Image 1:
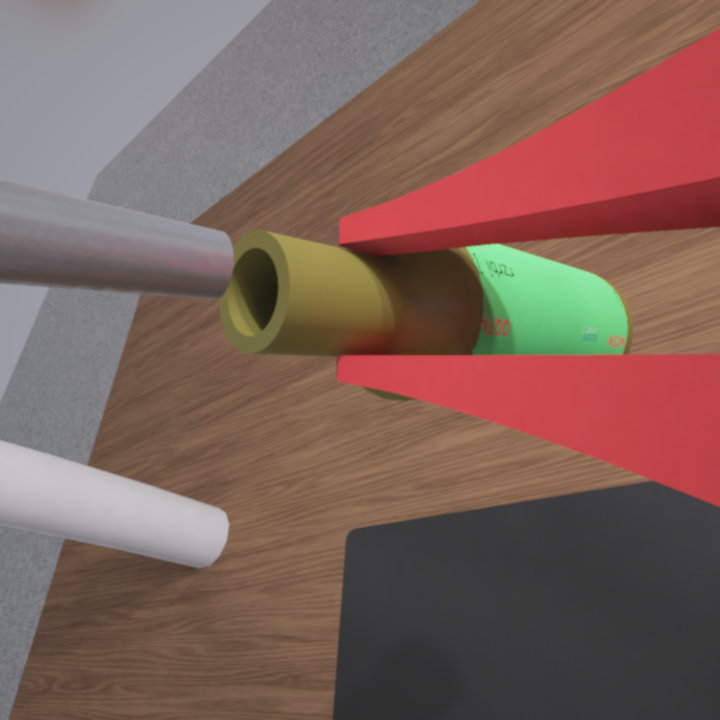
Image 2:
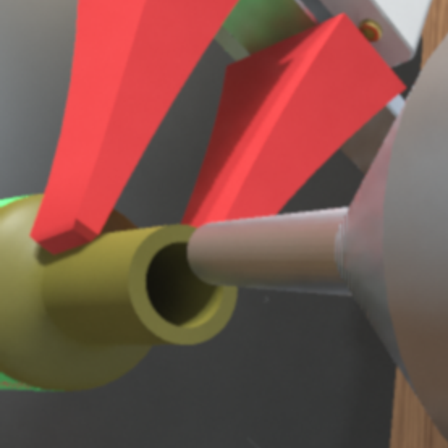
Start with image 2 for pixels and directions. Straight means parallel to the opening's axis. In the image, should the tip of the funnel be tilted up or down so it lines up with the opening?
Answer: down
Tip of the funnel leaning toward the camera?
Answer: No
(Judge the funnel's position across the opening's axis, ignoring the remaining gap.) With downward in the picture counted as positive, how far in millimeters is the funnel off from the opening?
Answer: -4.1 mm
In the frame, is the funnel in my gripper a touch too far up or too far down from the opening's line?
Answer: up
